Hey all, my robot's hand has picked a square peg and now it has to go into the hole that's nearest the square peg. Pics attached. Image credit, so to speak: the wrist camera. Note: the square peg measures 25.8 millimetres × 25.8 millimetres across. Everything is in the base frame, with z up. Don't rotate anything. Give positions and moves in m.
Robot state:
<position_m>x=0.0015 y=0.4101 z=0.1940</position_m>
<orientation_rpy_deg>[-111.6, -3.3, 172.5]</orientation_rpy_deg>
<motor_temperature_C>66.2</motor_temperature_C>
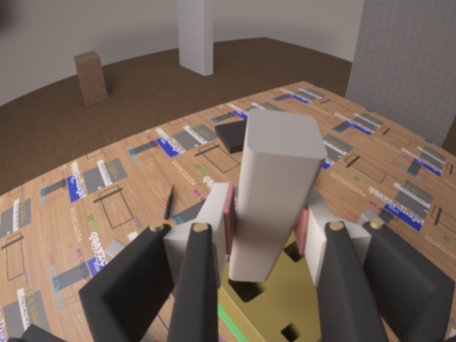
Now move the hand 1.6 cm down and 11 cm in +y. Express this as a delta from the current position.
x=0.0000 y=0.1100 z=-0.0160
